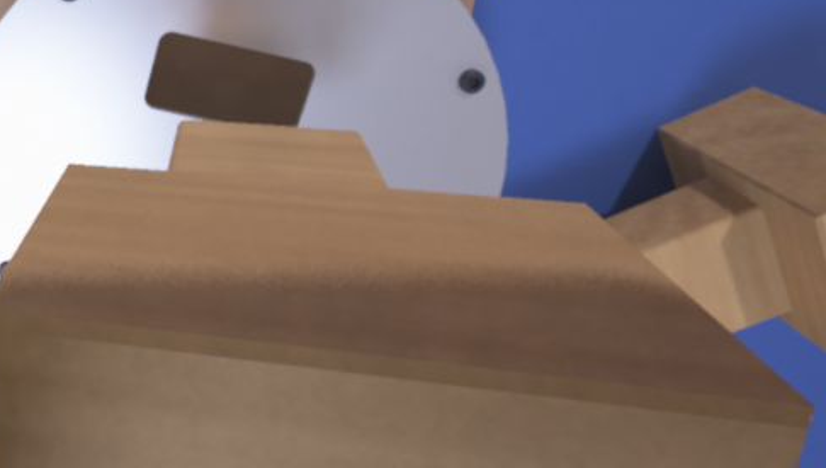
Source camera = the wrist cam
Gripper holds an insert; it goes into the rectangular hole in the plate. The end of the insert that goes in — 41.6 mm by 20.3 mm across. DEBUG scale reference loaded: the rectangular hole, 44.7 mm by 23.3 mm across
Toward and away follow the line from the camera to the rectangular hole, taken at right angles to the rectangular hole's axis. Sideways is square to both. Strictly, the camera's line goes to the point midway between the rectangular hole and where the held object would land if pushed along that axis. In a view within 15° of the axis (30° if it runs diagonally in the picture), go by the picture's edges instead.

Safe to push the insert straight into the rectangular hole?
Not yet. Swing the insert's tail end 6° right and 7° farther from the camera, pivoting on its tip. Turn it 13° clockwise, as seen from its tail end. Move the insert 7.7 mm closer to the camera. Then slide it straight in.

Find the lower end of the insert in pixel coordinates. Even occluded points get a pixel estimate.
(265, 166)

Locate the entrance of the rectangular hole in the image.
(228, 86)

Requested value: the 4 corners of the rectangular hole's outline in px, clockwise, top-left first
(161, 28), (318, 64), (293, 140), (141, 106)

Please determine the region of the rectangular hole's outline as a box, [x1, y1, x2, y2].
[141, 28, 318, 140]

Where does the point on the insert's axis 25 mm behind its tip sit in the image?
(271, 214)

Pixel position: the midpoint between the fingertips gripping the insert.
(282, 405)

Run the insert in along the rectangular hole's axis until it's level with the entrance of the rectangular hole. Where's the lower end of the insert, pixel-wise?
(240, 109)

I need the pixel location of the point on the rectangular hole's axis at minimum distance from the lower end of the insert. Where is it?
(252, 139)

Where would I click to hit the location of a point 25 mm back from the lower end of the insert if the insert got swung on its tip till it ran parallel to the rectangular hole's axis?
(290, 223)
